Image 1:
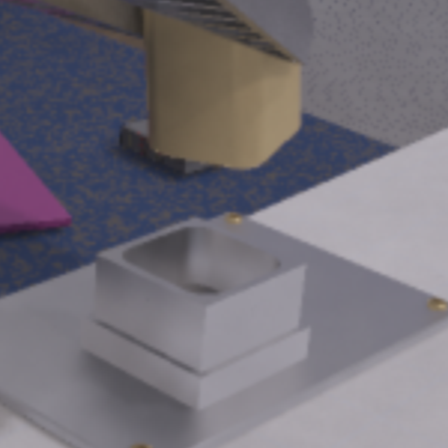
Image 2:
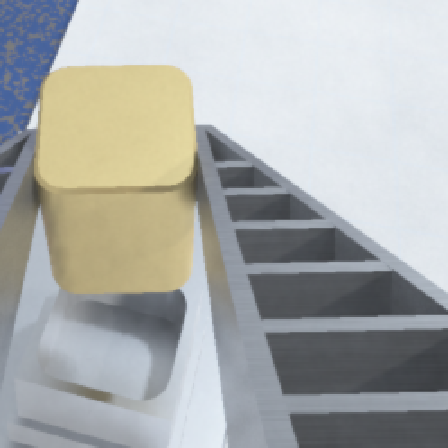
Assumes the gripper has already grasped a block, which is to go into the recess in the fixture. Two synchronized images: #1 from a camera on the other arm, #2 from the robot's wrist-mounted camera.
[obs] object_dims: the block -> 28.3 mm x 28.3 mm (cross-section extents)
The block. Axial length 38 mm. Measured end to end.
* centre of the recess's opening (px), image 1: (201, 259)
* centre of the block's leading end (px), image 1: (224, 137)
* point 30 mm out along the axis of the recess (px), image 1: (211, 138)
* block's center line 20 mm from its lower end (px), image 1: (223, 54)
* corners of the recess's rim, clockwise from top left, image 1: (110, 254), (196, 222), (291, 263), (205, 299)
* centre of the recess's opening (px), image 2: (114, 327)
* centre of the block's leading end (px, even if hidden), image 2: (121, 231)
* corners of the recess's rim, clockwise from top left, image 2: (71, 258), (192, 287), (163, 407), (28, 371)
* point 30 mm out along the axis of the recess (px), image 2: (116, 247)
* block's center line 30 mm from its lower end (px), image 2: (117, 147)
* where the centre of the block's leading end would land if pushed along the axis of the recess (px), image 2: (118, 308)
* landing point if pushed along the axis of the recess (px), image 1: (214, 253)
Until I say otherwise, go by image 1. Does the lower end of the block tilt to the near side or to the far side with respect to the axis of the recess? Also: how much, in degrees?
far side, 5.0°
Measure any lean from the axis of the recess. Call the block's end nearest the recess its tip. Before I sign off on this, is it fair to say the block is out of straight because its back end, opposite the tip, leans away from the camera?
No
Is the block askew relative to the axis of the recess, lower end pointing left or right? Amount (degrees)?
right, 5.6°
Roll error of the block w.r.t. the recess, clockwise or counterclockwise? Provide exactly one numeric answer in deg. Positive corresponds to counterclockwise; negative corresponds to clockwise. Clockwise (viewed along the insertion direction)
15.5
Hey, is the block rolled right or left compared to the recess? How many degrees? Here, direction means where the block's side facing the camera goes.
right, 15.5°
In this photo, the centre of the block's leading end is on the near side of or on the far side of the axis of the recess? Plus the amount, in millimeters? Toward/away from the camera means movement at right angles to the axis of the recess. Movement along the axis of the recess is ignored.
far side, 4 mm
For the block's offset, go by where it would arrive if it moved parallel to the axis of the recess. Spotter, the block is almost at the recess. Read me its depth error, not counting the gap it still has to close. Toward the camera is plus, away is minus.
-4 mm
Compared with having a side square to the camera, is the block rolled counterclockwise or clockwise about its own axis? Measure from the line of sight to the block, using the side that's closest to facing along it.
clockwise
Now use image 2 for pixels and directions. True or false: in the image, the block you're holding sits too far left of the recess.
False
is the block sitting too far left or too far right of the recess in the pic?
too far right
